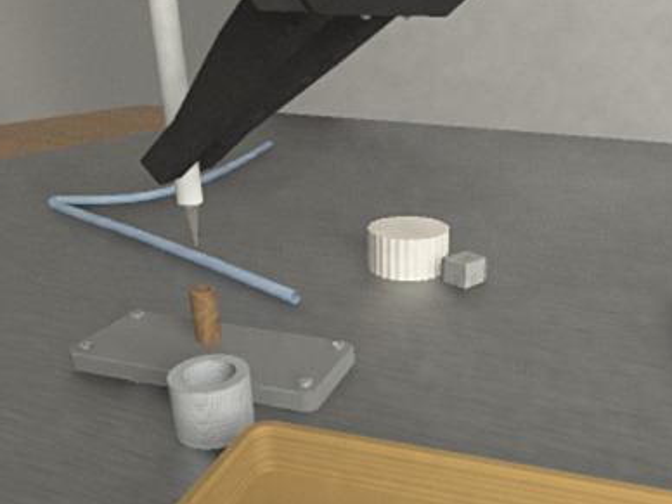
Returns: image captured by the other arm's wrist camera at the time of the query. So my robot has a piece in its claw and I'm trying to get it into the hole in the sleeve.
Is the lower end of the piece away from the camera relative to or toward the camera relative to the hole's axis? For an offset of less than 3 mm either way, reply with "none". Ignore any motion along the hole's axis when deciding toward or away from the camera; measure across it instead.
none
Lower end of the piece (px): (196, 245)
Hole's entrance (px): (202, 289)
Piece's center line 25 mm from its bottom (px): (186, 175)
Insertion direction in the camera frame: [-0.01, 0.90, 0.43]
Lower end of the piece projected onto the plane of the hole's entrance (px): (202, 289)
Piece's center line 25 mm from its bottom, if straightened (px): (186, 175)
